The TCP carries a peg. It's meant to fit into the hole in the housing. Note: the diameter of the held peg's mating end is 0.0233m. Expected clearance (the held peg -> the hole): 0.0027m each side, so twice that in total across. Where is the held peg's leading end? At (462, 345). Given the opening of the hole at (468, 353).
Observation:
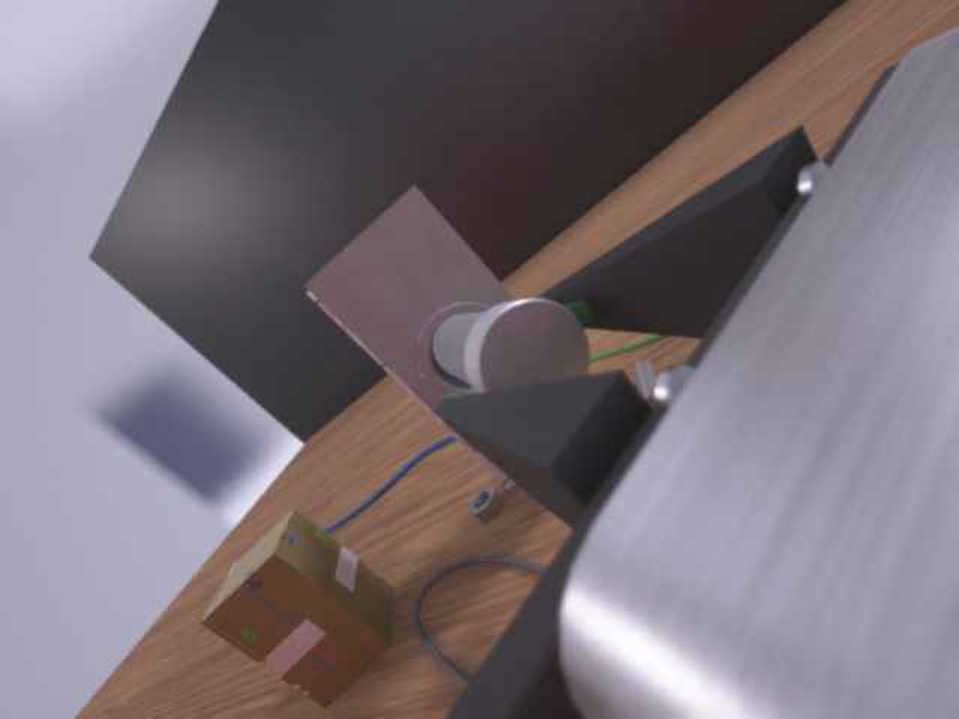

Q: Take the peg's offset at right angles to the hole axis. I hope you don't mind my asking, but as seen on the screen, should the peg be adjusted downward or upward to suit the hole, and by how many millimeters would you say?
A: Downward, 4.0 mm

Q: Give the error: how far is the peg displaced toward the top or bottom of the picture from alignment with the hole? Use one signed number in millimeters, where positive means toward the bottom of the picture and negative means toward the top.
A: -4.0 mm
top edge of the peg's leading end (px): (462, 319)
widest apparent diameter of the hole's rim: 71 px
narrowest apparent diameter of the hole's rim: 69 px
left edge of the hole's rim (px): (433, 354)
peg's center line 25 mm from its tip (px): (480, 348)
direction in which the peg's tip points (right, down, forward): [-0.26, -0.08, 0.96]
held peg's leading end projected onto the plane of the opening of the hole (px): (457, 344)
